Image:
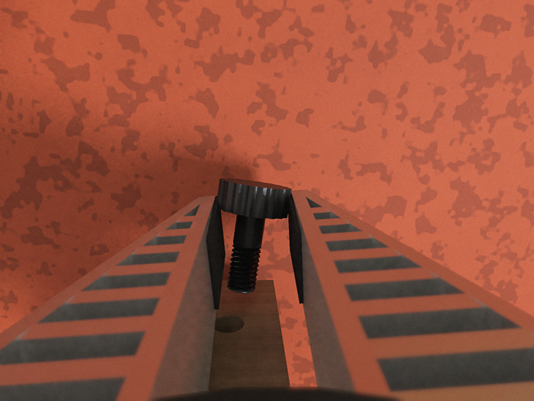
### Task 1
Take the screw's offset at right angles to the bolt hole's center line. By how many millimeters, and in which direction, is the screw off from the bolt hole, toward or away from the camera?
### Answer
6.2 mm away from the camera
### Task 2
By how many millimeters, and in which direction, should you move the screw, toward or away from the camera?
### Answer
6.2 mm toward the camera
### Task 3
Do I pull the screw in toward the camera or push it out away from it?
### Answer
Pull it in toward the camera, 6.2 mm.
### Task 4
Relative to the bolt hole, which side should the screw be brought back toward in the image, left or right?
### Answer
Left
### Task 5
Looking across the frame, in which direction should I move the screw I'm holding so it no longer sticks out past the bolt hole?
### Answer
To the left.
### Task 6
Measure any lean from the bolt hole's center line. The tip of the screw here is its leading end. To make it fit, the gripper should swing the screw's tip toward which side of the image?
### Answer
Right
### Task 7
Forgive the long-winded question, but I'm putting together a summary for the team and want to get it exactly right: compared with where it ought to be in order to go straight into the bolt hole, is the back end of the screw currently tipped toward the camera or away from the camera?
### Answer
Away
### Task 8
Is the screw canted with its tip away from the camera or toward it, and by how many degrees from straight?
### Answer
Tip toward the camera, 9°
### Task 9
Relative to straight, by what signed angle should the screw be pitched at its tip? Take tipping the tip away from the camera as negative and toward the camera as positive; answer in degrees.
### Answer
-9°
